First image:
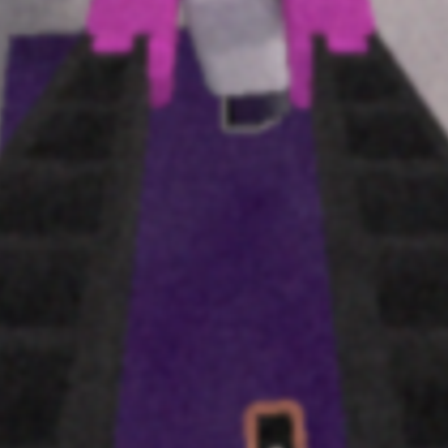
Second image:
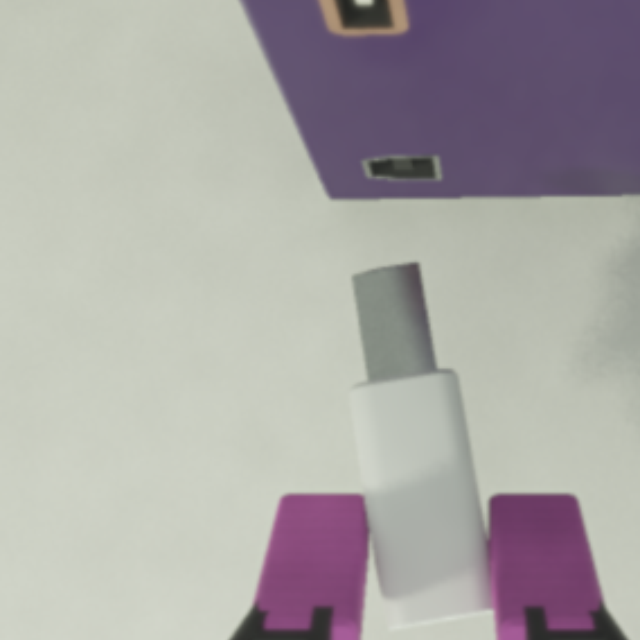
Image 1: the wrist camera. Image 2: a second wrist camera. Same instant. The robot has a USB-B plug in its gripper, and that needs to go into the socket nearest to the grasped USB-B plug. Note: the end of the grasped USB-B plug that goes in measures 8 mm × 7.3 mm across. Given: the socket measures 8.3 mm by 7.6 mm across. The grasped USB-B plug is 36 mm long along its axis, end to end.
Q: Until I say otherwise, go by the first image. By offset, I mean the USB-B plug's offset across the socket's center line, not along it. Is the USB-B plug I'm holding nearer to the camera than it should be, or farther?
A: It's nearer than it should be.

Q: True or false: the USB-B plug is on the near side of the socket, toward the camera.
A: True

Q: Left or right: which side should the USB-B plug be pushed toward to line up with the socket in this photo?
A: left

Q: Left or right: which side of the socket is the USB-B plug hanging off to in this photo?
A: right

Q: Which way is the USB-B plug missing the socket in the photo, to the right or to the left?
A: It's missing it to the right.

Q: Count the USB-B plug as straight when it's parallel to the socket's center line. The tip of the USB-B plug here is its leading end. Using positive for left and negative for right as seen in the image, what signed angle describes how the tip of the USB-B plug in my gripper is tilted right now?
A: -9°

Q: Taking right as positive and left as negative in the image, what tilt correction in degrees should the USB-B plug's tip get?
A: -9°
